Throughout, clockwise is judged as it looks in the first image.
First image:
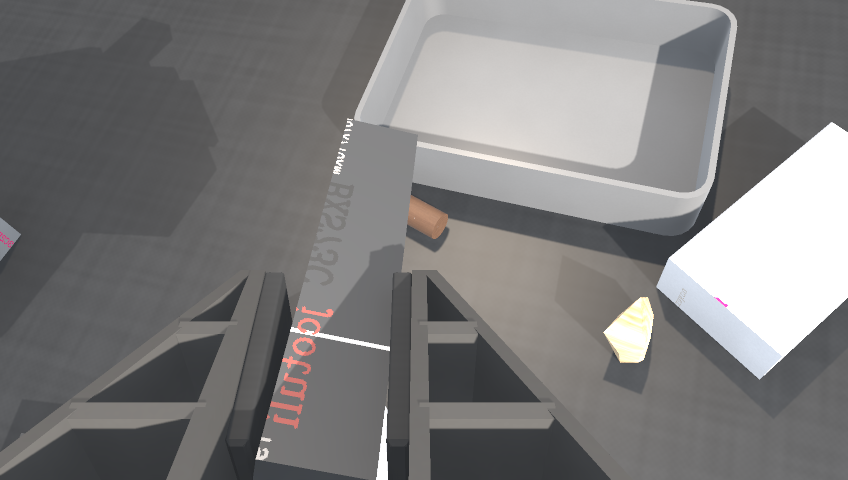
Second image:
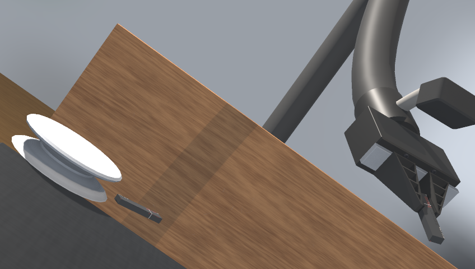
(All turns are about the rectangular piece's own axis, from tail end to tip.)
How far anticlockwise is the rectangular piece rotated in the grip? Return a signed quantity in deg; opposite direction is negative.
-13
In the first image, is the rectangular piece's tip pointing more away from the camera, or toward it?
Away
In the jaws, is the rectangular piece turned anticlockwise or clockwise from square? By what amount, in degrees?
Clockwise, 13°
